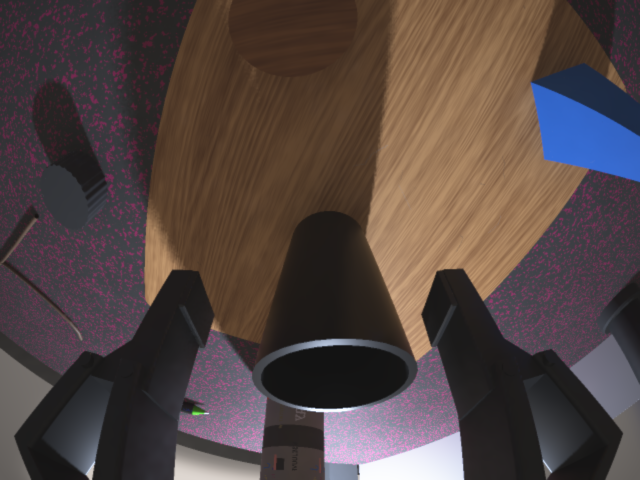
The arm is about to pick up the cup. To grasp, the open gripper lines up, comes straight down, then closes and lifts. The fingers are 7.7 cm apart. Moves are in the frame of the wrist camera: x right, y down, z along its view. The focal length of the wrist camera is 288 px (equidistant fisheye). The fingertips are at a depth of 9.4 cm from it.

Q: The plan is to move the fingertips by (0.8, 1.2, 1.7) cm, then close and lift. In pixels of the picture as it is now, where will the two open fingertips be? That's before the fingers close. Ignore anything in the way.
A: (243, 316) and (430, 313)

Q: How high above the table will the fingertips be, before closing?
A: 7.4 cm

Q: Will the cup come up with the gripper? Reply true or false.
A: true

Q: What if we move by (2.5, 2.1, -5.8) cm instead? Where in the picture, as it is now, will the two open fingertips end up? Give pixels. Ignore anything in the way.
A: (236, 472) and (591, 409)

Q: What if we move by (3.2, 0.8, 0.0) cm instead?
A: (298, 319) and (499, 307)

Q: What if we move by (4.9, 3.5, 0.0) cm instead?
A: (347, 390) and (521, 365)

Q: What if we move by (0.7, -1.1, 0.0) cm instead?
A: (225, 262) and (447, 261)

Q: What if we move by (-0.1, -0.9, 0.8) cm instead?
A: (213, 267) and (419, 266)

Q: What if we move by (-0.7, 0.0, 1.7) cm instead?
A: (205, 286) and (395, 286)

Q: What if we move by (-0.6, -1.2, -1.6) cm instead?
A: (169, 261) and (431, 261)
